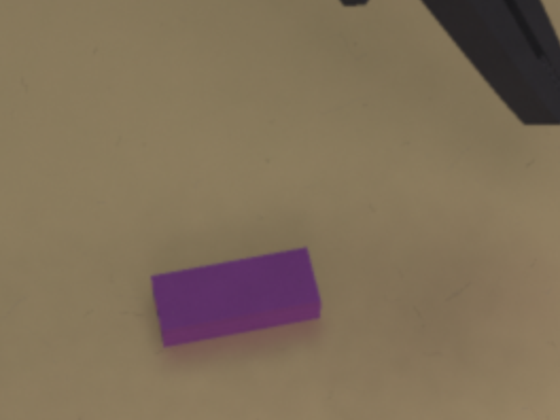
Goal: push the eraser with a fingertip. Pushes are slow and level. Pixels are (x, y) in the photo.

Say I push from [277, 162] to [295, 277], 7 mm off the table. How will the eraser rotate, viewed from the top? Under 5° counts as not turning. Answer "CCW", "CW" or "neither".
CW
